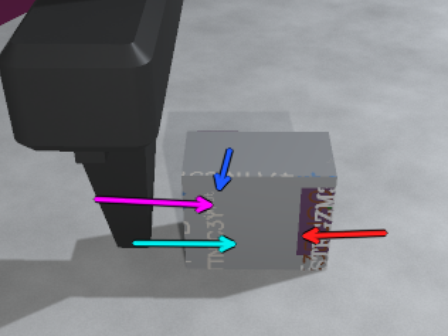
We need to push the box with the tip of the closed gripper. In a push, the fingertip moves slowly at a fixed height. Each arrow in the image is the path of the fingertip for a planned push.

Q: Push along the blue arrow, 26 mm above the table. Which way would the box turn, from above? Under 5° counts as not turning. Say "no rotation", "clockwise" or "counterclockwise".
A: counterclockwise
